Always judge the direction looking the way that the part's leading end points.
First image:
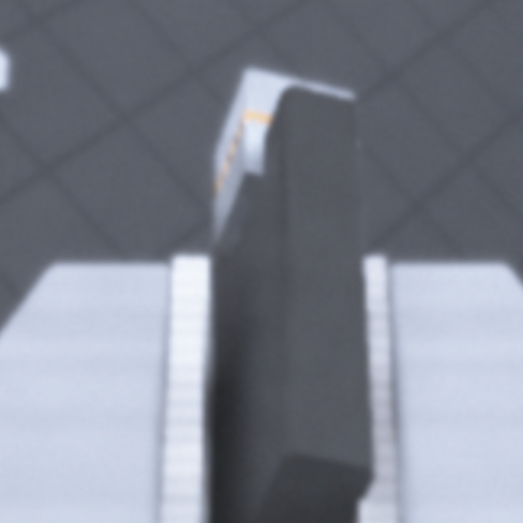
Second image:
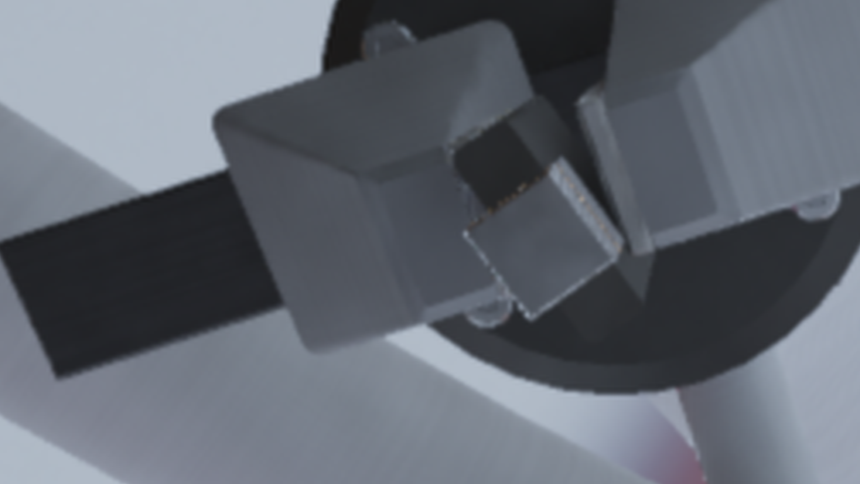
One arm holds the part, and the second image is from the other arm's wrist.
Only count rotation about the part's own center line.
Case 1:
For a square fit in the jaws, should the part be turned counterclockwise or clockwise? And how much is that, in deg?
17.0° counterclockwise
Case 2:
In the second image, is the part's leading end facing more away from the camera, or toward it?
Toward
